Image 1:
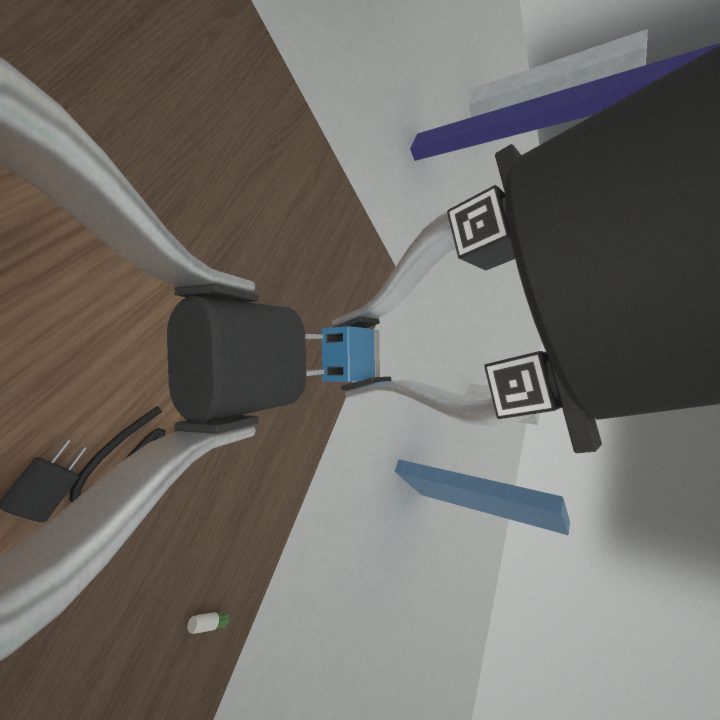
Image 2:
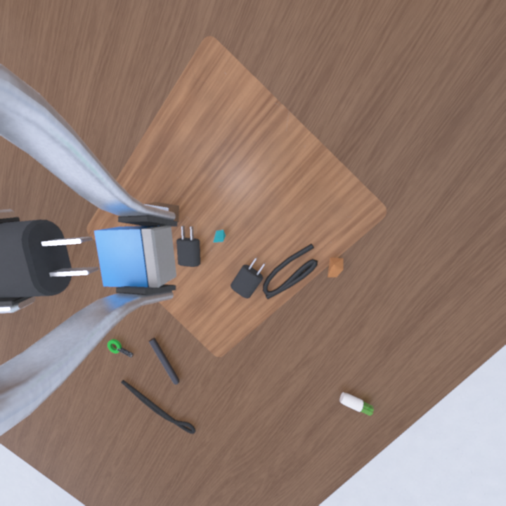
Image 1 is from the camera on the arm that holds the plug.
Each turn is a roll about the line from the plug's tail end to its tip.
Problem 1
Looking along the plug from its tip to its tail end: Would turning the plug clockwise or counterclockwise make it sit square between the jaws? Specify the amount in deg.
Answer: 0°
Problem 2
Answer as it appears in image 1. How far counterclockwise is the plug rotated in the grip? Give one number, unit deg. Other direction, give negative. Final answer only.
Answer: 0
